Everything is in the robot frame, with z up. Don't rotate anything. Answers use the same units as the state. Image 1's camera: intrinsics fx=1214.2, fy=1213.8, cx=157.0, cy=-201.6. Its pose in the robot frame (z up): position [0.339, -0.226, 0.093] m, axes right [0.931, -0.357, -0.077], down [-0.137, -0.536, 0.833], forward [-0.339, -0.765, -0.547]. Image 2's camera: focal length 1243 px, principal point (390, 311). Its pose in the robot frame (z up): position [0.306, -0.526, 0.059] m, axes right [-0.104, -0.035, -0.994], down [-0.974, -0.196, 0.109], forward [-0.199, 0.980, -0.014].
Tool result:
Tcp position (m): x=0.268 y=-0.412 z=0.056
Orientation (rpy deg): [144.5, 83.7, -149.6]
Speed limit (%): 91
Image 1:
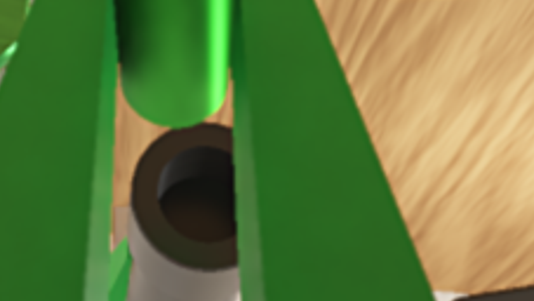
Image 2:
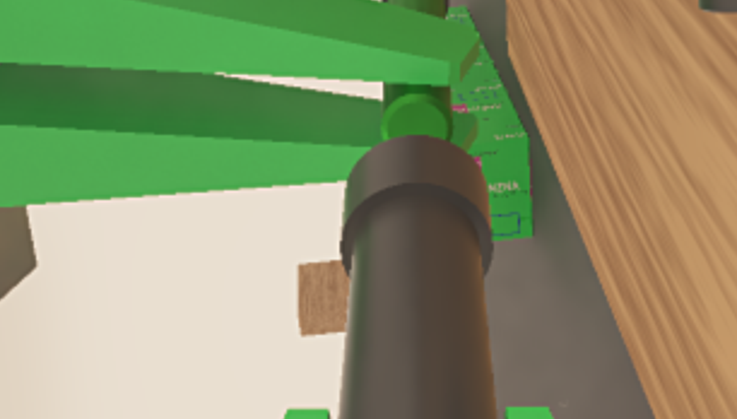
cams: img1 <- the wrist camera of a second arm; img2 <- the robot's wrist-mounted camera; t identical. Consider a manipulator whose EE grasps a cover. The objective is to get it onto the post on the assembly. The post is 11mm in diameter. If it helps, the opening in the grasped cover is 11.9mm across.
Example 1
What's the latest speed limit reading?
91%
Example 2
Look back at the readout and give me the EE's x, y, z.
x=0.268 y=-0.412 z=0.056
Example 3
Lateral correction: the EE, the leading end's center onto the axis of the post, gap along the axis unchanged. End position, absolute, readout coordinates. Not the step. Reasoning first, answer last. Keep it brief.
Now at x=0.268 y=-0.412 z=0.056
Move by x=-0.004 y=0.001 z=0.000
x: 0.268 - 0.004 = 0.264
y: -0.412 + 0.001 = -0.411
z: 0.056 + 0.000 = 0.056
=> x=0.264 y=-0.411 z=0.056
